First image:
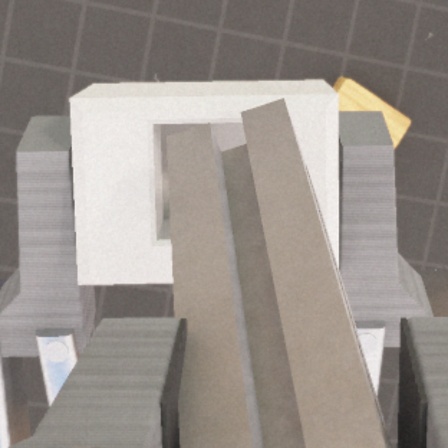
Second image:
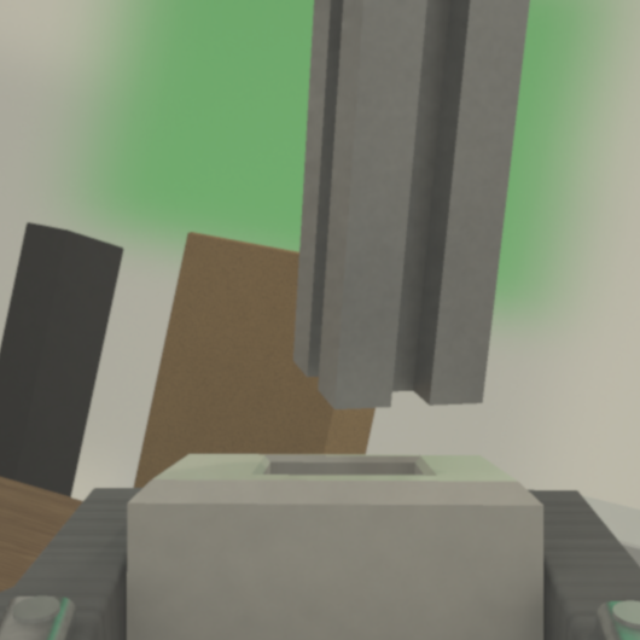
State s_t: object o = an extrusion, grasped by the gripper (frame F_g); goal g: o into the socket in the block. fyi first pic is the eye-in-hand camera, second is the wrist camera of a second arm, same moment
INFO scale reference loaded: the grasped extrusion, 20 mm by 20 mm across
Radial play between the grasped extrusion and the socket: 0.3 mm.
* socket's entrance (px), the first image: [213, 182]
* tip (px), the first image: [244, 169]
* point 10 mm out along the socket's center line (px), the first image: [212, 192]
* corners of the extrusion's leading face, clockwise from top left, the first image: [166, 136], [284, 97], [318, 201], [206, 238]
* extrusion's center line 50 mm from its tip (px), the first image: [275, 339]
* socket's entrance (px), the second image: [343, 464]
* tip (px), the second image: [383, 380]
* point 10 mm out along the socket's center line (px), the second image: [343, 388]
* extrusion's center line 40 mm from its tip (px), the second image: [409, 74]
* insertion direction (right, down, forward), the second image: [0.00, 1.00, -0.01]
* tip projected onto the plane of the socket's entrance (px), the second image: [383, 461]
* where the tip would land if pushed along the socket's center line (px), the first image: [244, 160]

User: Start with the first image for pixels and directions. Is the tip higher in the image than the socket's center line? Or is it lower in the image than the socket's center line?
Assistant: higher

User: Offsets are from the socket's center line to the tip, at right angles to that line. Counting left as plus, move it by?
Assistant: 5.4 mm

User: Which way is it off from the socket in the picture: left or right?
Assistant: Right

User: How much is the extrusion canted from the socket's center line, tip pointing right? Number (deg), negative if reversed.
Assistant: -4

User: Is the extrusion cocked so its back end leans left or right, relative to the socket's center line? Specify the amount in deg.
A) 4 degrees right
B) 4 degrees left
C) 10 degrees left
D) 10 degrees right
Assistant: A

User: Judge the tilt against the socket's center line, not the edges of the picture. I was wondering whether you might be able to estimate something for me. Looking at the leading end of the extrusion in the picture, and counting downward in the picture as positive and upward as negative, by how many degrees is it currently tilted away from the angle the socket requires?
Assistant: -17°

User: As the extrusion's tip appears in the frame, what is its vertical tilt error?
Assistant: Tip tilted up

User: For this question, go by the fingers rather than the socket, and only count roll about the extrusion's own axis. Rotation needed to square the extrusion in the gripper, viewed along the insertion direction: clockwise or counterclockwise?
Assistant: Clockwise

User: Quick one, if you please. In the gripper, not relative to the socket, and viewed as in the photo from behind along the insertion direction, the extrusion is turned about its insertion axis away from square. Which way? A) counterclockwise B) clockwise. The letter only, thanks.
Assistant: A

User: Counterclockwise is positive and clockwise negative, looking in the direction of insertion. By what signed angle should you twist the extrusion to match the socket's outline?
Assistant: -18°

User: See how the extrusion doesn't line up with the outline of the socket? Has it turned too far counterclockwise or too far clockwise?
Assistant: counterclockwise
